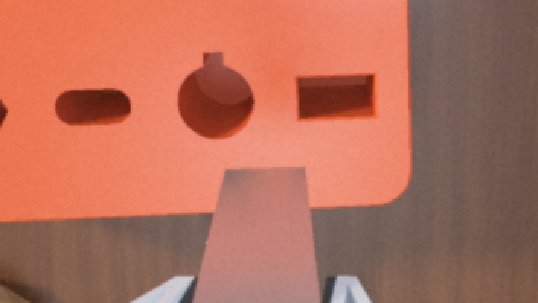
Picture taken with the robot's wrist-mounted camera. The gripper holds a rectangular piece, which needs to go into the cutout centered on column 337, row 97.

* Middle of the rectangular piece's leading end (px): [265, 186]
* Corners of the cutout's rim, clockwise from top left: [297, 78], [374, 75], [376, 116], [299, 119]
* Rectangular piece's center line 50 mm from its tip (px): [261, 260]
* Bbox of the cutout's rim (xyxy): [297, 75, 376, 119]
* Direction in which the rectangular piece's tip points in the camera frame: [-0.08, -0.21, 0.97]
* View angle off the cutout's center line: 11°
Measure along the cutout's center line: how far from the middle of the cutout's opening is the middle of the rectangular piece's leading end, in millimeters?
Unclear when looking along the axis: probably 23 to 49 mm. A side view would settle it.
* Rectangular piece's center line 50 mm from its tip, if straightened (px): [254, 274]
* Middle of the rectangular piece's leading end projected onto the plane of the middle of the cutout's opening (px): [272, 138]
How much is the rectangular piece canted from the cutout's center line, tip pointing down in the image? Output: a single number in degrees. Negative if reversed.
3
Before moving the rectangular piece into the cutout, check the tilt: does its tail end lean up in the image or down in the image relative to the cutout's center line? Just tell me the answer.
Up
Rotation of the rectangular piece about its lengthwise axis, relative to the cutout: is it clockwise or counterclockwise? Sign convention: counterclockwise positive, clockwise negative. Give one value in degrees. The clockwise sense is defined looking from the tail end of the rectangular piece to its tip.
-1
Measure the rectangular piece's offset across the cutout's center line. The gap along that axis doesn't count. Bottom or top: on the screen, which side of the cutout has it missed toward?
bottom
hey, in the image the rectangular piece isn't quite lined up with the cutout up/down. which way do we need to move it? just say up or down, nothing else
up
